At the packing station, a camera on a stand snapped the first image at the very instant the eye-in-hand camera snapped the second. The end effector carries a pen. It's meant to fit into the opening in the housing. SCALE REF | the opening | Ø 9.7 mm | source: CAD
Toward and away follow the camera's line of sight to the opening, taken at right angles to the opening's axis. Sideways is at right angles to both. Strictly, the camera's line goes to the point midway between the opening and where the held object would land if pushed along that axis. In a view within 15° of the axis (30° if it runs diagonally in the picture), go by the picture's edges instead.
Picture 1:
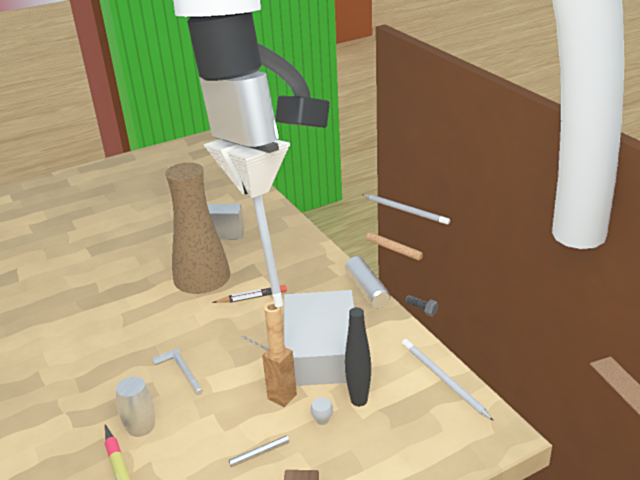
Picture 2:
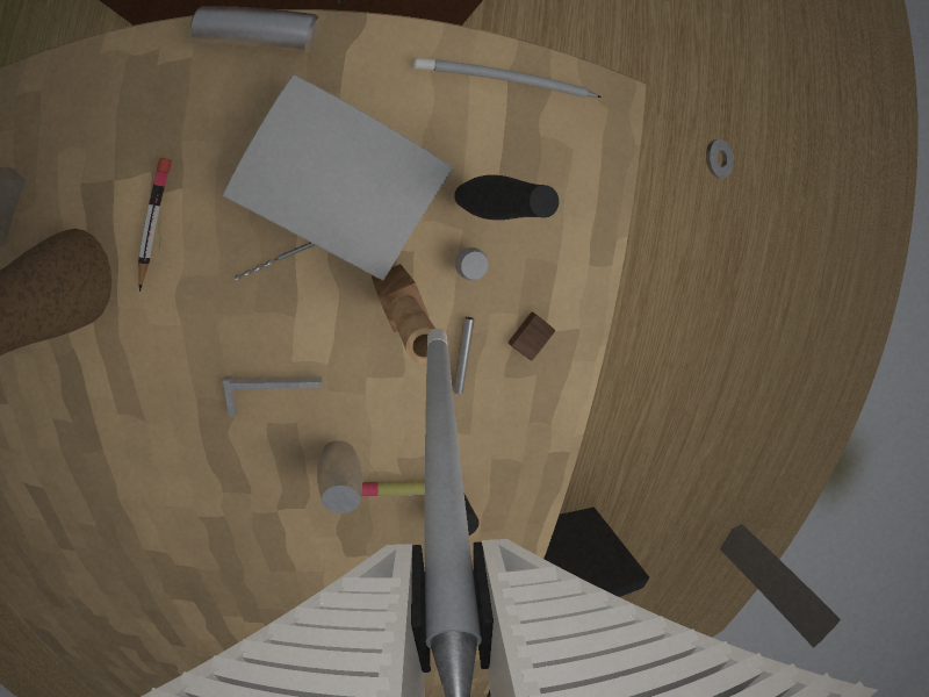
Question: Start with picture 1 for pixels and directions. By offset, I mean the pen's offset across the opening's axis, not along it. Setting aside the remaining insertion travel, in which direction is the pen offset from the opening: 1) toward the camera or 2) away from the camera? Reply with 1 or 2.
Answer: 1
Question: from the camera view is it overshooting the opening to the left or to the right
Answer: to the right
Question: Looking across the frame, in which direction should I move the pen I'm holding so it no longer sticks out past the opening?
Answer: To the left.
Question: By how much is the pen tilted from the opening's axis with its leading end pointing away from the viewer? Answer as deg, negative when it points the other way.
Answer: -11.0
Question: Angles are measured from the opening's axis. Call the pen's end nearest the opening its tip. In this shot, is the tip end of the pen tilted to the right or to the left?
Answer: It's tilted to the right.
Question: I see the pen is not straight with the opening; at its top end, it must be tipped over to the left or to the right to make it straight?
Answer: It must be tipped to the right.
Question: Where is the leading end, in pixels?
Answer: x=279, y=305
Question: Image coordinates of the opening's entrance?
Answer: x=272, y=306
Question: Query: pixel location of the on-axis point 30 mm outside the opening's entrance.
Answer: x=269, y=279
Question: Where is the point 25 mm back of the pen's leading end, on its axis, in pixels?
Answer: x=274, y=280
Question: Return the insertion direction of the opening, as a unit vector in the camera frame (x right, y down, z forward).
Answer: [0.05, 0.83, 0.55]
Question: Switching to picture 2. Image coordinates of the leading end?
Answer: x=437, y=336
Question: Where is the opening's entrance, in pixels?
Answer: x=424, y=346
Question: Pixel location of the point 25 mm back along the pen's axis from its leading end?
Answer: x=438, y=362
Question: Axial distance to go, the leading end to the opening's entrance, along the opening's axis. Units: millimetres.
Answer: 1.8 mm
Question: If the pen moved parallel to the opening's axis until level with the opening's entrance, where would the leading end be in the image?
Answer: x=436, y=335
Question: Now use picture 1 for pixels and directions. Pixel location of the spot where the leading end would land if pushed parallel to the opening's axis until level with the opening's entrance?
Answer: x=279, y=307
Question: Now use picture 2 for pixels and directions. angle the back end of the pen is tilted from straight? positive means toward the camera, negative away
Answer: +6.3°
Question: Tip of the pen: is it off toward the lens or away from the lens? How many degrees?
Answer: Away from the lens, 6.3°
